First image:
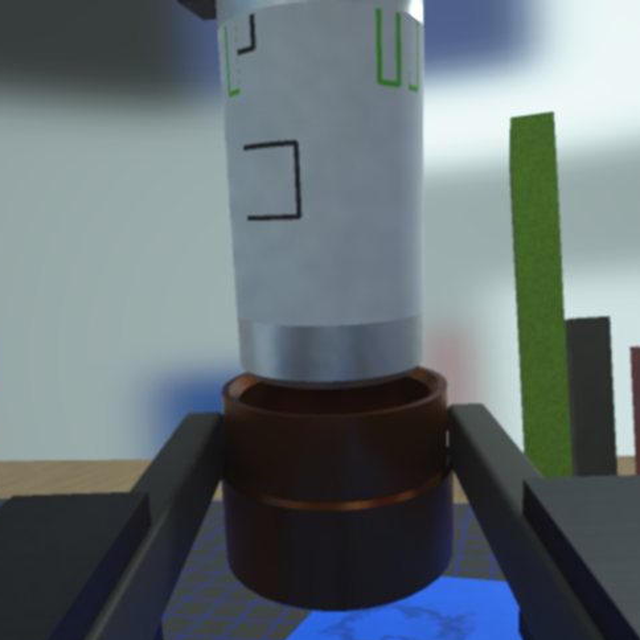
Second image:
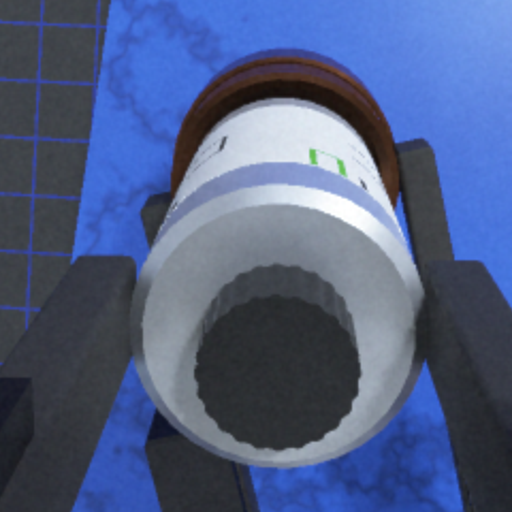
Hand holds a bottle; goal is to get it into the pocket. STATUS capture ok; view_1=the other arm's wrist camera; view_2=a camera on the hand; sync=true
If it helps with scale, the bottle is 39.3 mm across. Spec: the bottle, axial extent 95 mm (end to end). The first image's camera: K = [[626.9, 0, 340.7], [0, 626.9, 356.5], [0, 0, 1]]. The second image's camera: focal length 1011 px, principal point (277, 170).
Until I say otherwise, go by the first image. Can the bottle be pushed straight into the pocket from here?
Yes. It's lined up and straight, so slide it straight in.
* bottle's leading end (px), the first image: (332, 367)
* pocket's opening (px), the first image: (334, 382)
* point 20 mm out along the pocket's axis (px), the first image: (331, 291)
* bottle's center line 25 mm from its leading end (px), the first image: (328, 250)
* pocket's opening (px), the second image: (284, 185)
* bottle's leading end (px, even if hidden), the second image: (282, 189)
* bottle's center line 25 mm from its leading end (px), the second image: (282, 220)
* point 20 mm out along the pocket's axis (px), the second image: (284, 209)
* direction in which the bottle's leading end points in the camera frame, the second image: [0.01, -0.21, 0.98]
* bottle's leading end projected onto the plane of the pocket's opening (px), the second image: (283, 186)
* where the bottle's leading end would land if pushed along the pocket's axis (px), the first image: (333, 382)
